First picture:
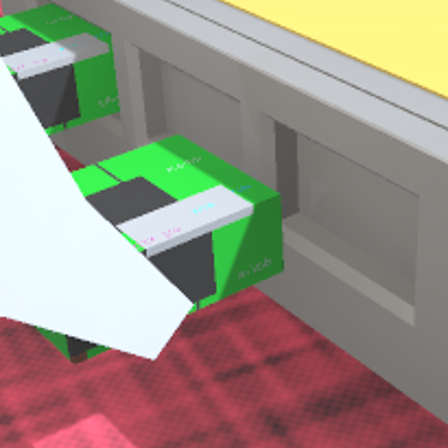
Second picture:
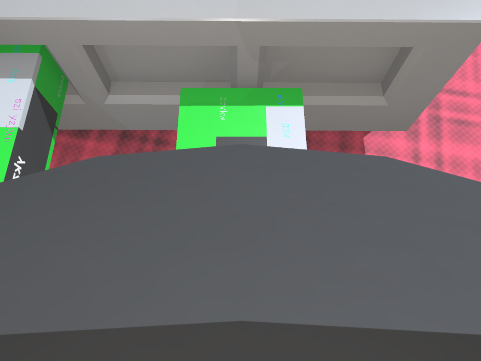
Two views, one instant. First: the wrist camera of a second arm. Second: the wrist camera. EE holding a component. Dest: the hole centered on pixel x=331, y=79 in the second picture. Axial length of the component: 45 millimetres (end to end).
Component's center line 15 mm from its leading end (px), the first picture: x=166, y=225
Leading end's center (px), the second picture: x=241, y=104
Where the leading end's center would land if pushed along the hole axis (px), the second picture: x=241, y=92
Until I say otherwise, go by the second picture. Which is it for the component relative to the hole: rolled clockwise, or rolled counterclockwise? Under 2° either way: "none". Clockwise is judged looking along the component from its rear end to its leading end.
none
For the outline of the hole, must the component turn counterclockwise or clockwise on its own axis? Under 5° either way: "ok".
ok
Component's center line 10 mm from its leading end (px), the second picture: x=241, y=133
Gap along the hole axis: 4.1 mm
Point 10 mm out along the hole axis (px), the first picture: x=288, y=233
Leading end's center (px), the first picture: x=231, y=199
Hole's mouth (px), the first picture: x=333, y=214
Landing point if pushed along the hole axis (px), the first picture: x=248, y=192
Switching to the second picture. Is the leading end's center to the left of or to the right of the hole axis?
Left
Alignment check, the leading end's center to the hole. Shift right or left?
Right
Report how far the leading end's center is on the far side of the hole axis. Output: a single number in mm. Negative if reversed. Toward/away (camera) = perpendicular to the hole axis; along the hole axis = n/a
+2.3
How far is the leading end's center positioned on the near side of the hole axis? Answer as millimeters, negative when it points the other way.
-2.3
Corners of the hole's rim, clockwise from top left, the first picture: x=265, y=124, x=410, y=202, x=405, y=311, x=269, y=224
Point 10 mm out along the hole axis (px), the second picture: x=335, y=109
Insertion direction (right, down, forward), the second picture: [0.00, -0.92, 0.39]
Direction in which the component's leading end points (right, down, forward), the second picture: [0.00, -0.92, 0.39]
